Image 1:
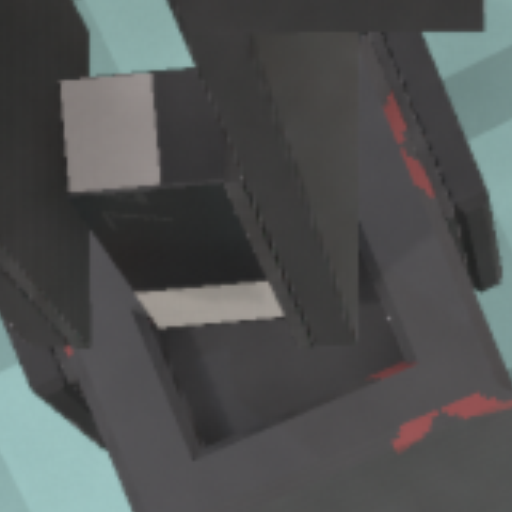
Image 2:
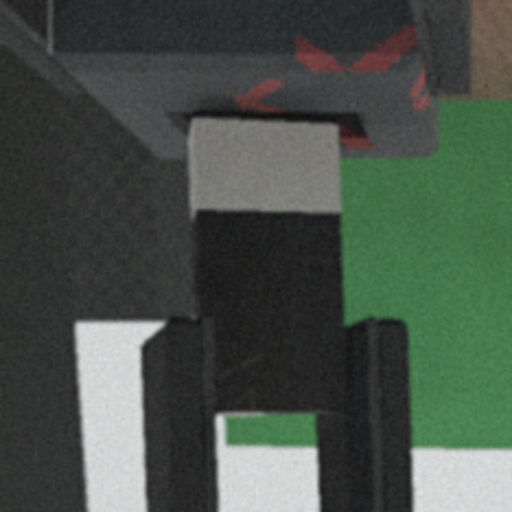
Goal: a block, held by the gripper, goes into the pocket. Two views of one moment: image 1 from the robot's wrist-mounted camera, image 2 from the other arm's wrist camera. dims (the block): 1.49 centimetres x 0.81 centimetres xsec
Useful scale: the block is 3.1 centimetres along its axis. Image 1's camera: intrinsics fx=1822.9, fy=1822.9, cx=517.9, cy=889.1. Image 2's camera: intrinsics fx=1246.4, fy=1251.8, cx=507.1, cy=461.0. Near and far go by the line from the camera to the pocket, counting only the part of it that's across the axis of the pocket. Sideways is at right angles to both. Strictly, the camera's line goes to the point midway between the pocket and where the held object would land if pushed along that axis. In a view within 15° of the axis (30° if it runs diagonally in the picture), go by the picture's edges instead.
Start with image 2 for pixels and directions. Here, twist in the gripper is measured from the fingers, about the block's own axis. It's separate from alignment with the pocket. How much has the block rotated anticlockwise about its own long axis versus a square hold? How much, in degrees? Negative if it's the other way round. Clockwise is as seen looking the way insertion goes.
5
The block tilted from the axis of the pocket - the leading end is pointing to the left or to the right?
Left
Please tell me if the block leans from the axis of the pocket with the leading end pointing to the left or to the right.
Left
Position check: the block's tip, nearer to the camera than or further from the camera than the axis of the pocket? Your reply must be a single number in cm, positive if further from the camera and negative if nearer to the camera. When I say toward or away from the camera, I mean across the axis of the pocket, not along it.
-0.5
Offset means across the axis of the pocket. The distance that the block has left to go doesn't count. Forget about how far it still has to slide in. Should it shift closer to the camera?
No
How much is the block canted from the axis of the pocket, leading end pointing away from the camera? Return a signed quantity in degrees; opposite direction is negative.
-1
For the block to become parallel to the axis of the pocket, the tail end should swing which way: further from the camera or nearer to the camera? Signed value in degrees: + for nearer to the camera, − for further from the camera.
1
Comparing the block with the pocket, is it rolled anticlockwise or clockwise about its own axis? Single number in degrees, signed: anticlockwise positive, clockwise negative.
-18
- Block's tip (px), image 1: (243, 276)
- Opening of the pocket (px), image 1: (273, 335)
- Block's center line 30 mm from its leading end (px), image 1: (171, 133)
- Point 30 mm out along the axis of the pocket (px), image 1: (191, 203)
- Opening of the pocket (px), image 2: (275, 131)
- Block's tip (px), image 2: (261, 123)
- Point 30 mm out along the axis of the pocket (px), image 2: (274, 401)
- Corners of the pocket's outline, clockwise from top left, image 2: (174, 114), (355, 114), (368, 146), (202, 146)
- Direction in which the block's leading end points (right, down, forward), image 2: [-0.04, -1.00, -0.01]
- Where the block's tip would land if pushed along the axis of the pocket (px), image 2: (261, 116)
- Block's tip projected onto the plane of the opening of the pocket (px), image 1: (244, 278)
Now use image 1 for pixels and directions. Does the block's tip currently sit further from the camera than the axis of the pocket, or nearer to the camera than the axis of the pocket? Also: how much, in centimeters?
Further, 0.6 cm
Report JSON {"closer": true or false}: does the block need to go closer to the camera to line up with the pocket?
{"closer": true}
